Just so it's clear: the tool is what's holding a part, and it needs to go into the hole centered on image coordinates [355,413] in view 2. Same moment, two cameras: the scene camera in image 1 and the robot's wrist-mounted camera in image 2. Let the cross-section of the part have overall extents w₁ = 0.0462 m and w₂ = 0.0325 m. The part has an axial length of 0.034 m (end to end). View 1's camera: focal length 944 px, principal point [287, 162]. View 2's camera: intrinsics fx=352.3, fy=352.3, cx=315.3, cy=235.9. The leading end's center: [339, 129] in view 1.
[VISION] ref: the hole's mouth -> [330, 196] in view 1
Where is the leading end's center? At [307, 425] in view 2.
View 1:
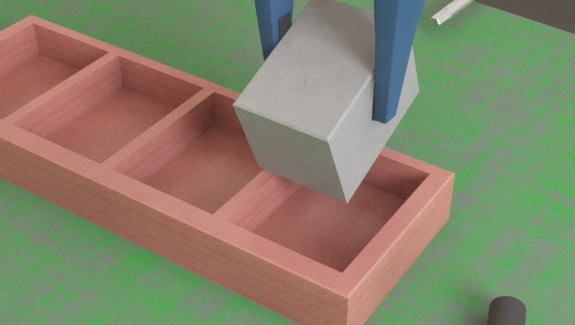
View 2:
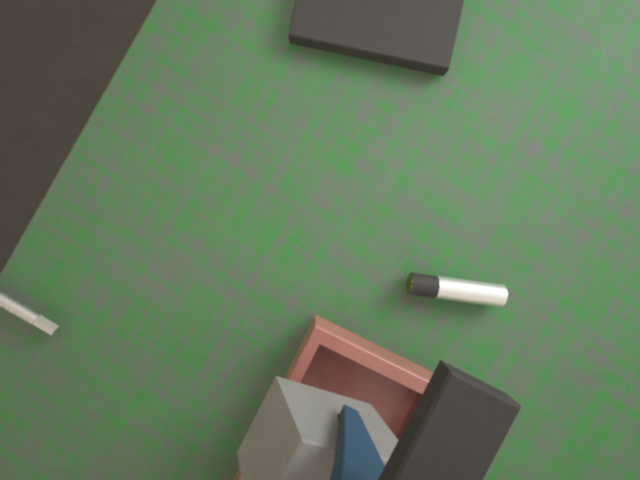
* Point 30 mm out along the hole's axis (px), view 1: [334, 115]
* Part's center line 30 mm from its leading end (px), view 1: [323, 70]
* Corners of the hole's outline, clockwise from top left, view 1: [225, 220], [321, 132], [430, 173], [342, 273]
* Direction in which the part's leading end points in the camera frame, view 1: [0.21, 0.55, 0.81]
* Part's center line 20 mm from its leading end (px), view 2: [325, 464]
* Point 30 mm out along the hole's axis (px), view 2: [364, 458]
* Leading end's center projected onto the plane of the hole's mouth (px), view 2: [308, 411]
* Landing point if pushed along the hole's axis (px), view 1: [338, 157]
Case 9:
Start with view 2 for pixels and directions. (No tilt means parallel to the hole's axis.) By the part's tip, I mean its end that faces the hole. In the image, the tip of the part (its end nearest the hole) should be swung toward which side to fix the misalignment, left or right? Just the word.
right
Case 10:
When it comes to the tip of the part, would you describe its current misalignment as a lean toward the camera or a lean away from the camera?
Toward
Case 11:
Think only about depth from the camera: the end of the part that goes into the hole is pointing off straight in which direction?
Toward the camera
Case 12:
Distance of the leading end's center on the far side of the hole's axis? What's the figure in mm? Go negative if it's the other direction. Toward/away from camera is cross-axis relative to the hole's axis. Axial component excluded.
-2.4
